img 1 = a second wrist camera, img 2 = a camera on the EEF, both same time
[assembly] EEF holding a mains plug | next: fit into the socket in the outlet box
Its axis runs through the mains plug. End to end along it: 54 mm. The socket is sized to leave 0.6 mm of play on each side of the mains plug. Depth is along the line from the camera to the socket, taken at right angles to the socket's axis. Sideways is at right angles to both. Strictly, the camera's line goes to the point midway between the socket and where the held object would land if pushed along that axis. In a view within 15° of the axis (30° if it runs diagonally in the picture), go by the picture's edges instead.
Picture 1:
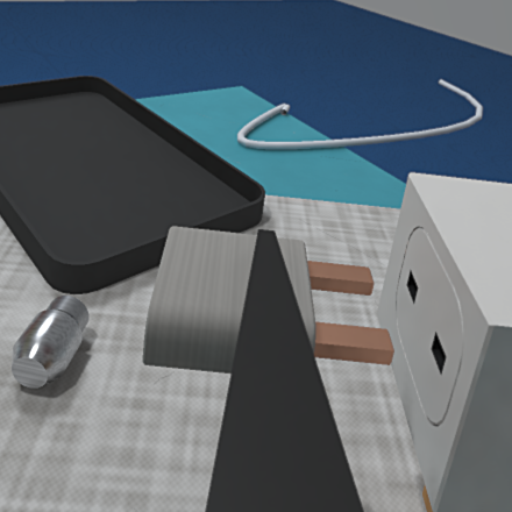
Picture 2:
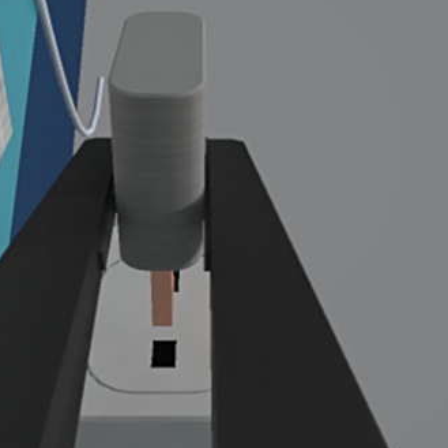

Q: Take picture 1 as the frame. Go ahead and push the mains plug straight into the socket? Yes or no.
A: Yes. It's lined up and straight, so guide it straight in.
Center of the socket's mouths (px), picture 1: (424, 317)
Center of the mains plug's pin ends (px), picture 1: (380, 311)
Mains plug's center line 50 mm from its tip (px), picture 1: (175, 290)
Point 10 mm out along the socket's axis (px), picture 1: (384, 312)
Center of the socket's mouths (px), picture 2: (166, 315)
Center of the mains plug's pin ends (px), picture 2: (165, 278)
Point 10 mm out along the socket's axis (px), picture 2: (165, 282)
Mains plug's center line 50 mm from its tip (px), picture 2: (161, 68)
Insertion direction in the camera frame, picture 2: [-0.03, 0.85, 0.52]
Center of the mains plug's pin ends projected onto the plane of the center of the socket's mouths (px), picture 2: (166, 314)
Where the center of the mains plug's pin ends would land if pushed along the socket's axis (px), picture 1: (424, 316)
